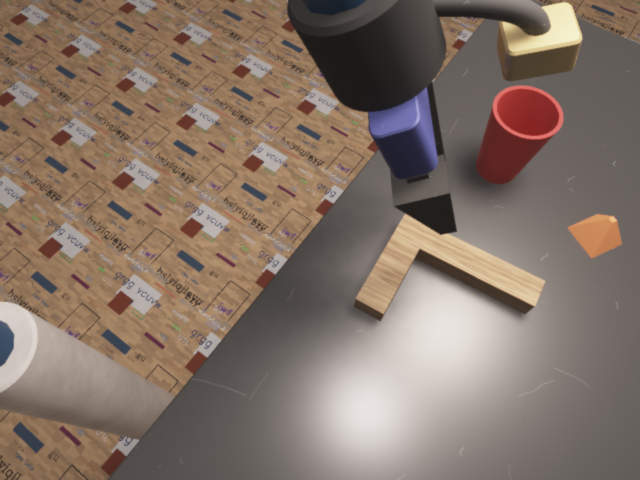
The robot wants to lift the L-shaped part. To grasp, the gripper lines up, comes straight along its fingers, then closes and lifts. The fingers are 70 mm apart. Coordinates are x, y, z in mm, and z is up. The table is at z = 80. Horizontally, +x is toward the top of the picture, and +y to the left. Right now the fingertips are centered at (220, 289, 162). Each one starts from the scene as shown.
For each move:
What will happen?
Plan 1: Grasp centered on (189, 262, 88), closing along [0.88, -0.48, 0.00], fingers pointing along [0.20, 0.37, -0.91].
It's held firmly, and lifts cleanly.
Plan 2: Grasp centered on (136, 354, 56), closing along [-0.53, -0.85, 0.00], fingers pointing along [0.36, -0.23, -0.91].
A finger hits the table on the way in.
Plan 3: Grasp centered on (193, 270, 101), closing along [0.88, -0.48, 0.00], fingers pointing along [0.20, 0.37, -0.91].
It's held firmly, and lifts cleanly.
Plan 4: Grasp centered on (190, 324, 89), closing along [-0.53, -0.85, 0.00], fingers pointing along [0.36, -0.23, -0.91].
It's held firmly, and lifts cleanly.
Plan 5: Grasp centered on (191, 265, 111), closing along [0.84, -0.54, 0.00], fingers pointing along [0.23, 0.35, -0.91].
The fingers miss it, and close on air.
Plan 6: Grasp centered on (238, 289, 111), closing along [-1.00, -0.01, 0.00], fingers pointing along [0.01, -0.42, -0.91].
The fingers miss it, and close on air.
